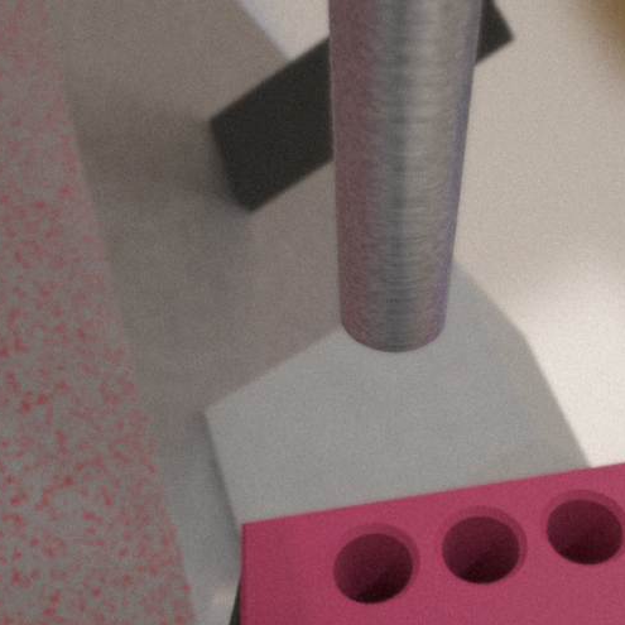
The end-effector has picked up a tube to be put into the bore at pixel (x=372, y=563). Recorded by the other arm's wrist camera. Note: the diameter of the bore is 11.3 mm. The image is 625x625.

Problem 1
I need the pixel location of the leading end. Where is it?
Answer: (393, 312)
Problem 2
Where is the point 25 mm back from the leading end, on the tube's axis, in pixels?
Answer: (402, 72)
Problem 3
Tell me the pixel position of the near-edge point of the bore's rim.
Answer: (375, 599)
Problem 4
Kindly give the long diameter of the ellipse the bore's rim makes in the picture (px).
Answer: 81 px
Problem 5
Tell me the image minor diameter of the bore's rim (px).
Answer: 70 px
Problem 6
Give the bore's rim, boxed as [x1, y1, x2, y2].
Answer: [331, 529, 412, 599]
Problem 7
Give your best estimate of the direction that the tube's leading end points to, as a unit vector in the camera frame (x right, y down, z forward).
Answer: [-0.10, 0.64, 0.76]
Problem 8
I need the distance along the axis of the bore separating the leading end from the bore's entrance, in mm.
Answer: 46.4 mm
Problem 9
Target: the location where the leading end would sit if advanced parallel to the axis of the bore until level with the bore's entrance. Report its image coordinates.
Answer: (414, 563)
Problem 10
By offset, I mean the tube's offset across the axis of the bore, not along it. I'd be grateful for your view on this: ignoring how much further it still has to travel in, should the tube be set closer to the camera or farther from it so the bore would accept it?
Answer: farther
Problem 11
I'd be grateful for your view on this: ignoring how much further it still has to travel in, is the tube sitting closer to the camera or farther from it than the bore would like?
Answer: closer
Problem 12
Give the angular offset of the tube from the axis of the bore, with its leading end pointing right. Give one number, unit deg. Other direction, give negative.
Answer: -5
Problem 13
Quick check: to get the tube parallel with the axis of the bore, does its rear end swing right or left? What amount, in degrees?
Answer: left, 5°
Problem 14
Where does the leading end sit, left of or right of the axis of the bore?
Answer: right
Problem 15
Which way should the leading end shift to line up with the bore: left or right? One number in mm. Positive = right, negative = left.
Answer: -5.8
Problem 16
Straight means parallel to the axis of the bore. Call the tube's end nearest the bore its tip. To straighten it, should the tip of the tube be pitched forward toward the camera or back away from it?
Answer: The tip should be pitched forward toward the camera.
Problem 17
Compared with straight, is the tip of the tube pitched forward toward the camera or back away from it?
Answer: The tip is pitched back away from the camera.
